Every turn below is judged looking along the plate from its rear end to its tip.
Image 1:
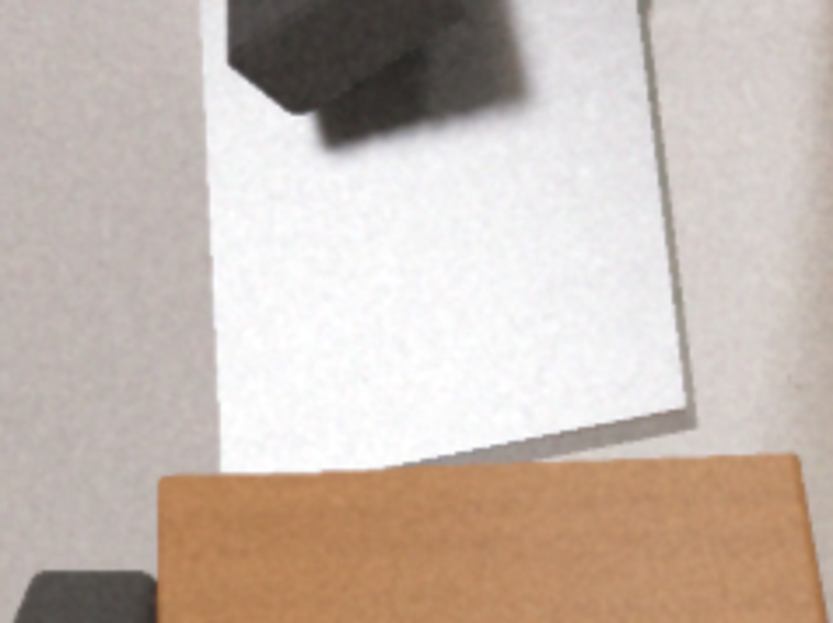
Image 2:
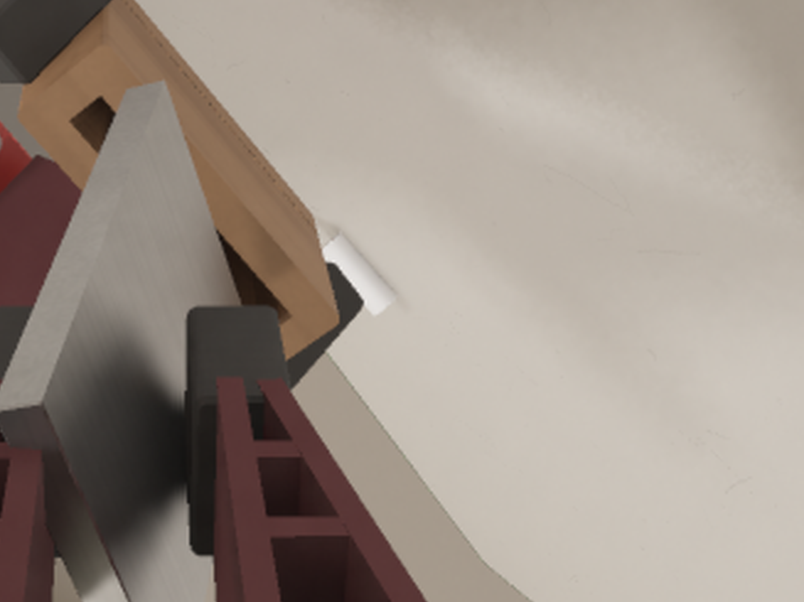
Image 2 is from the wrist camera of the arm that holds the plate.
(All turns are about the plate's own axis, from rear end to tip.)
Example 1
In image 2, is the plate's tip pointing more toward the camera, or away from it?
away
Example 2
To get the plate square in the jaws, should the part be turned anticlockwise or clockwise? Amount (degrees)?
clockwise, 19 degrees
